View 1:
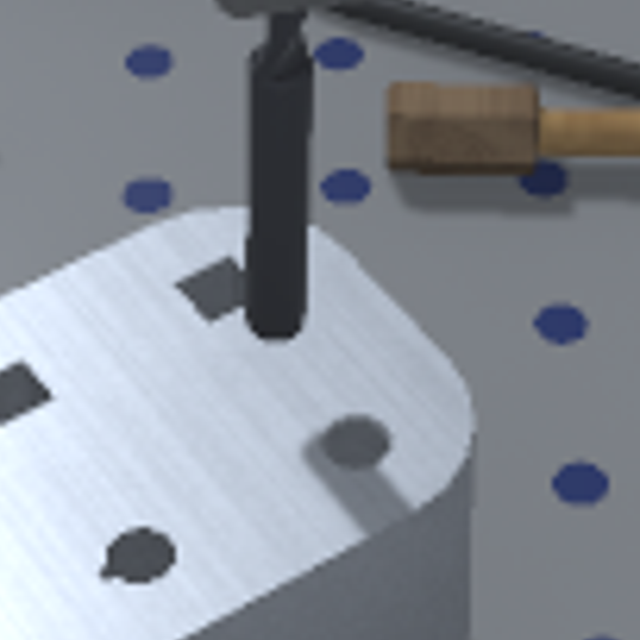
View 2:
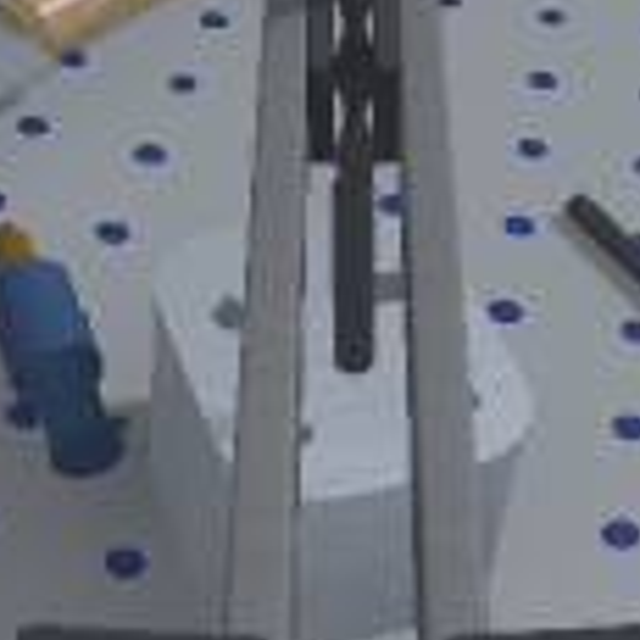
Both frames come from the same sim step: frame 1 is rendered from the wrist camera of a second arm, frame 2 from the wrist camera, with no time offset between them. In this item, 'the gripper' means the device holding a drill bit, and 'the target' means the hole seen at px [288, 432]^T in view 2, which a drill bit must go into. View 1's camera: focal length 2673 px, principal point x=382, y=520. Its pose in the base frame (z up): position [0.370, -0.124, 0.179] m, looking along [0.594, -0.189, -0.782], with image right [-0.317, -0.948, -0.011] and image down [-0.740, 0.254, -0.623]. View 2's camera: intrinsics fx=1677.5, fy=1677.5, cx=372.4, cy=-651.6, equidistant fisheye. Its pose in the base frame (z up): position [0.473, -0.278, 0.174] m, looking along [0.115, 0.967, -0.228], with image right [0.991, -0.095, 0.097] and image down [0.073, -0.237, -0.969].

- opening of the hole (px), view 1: x=356, y=441
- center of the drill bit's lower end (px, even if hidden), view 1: x=275, y=322
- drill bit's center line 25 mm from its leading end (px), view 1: x=280, y=79
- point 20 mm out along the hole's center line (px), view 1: x=350, y=247
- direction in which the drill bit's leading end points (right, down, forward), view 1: [-0.05, 0.55, 0.83]
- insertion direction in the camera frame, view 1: [0.01, 0.62, 0.78]
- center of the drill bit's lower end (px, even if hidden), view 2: x=354, y=362
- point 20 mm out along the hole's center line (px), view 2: x=303, y=307
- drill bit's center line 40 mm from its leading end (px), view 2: x=352, y=81
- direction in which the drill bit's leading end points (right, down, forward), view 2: [0.00, 0.96, 0.26]
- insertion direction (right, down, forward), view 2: [-0.10, 0.97, 0.23]
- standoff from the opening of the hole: 7.4 mm
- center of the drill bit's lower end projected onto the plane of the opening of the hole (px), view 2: x=347, y=406
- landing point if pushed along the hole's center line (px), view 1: x=280, y=390
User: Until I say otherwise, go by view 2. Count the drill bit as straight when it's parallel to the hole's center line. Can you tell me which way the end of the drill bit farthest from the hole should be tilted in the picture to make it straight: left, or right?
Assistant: Right
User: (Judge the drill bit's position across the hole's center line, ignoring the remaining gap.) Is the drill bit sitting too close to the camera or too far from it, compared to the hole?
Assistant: Too far
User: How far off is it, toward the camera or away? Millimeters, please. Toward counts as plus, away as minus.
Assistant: -4.8 mm
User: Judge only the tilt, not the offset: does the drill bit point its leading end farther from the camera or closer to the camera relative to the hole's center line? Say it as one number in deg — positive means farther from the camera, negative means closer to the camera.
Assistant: +2
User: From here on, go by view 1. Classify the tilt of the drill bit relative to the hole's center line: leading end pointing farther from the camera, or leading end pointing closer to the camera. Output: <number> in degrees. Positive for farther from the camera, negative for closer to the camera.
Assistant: +5
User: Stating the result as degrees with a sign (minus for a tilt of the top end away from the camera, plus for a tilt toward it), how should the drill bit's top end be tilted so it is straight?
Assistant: -5°
